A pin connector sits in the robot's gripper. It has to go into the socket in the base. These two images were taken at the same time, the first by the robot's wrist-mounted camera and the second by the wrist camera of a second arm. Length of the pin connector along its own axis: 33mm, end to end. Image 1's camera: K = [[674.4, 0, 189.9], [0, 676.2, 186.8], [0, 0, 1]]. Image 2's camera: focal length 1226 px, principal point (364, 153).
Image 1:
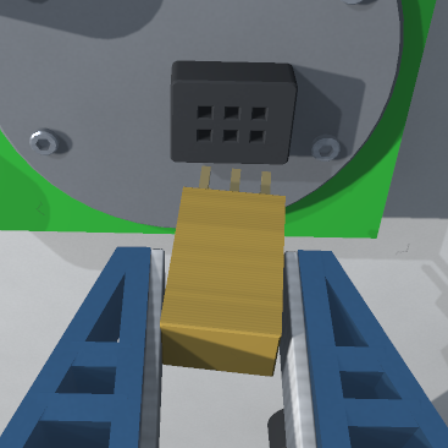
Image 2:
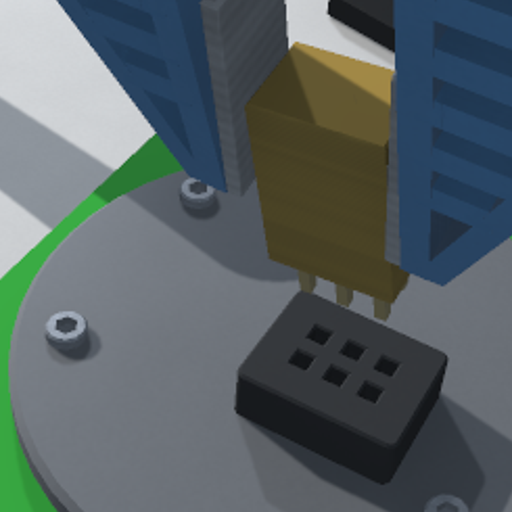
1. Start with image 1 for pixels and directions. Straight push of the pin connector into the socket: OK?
No. Swing the pin connector's rear end 7° to the right and 9° nearer to the camera, pivoting on its tip. Move the pin connector 1 mm nearer to the camera. Then push it straight in.
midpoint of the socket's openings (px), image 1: (231, 125)
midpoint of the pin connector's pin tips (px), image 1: (235, 182)
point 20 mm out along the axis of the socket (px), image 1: (236, 189)
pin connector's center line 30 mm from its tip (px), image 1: (220, 334)
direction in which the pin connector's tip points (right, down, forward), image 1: [0.12, -0.72, 0.68]
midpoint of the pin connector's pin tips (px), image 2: (354, 285)
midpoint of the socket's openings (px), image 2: (345, 362)
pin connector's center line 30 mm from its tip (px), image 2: (339, 110)
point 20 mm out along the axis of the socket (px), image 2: (363, 256)
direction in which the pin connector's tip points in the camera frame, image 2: [0.05, 0.69, 0.72]
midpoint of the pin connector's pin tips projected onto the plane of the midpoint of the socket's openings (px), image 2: (340, 370)
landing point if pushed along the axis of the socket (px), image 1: (231, 131)
